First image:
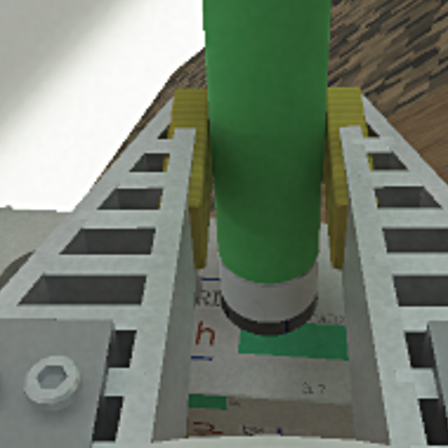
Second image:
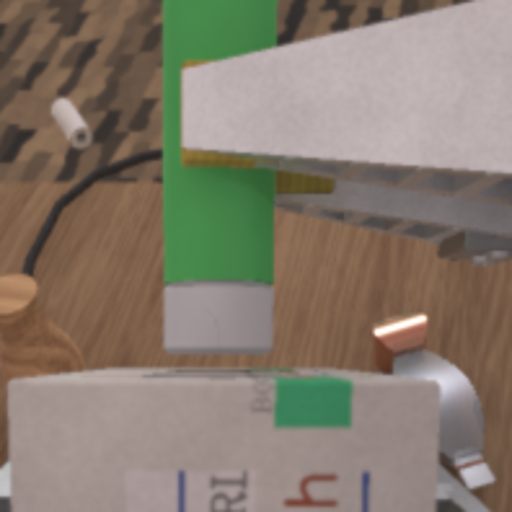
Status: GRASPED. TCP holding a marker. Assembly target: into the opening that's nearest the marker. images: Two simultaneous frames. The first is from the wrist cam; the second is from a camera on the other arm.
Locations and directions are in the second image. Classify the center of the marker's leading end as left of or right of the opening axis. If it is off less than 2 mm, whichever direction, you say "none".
none
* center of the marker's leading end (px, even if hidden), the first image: x=268, y=286
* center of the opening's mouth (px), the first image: x=268, y=295
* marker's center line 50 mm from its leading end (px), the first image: x=266, y=68
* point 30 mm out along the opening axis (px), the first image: x=267, y=180
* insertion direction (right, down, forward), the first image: [0.04, 0.78, 0.63]
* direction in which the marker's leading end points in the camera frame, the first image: [0.04, 0.78, 0.63]
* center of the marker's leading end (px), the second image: x=218, y=354
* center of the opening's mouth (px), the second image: x=218, y=370
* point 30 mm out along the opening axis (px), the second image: x=219, y=186
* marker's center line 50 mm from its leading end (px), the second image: x=219, y=40
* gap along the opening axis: 0.003 m
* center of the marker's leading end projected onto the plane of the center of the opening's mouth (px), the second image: x=218, y=370
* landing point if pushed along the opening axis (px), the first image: x=268, y=295
